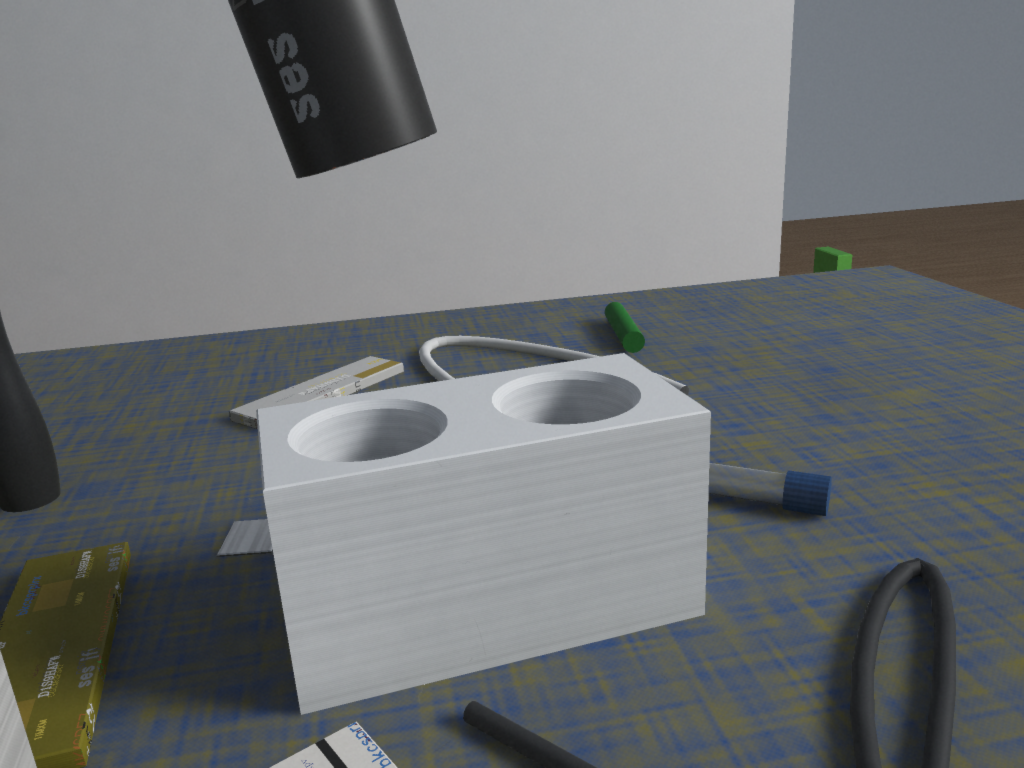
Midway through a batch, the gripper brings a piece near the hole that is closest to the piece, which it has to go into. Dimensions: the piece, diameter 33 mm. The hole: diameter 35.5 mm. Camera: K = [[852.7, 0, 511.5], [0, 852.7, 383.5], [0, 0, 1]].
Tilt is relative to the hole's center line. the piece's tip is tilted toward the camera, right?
yes
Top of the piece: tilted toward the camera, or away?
Away
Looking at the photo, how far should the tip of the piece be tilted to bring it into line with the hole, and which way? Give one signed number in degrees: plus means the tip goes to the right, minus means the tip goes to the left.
-14°
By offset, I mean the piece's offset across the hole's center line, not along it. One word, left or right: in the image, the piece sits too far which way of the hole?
right
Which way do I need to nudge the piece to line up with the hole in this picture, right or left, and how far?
Left, 6.9 mm
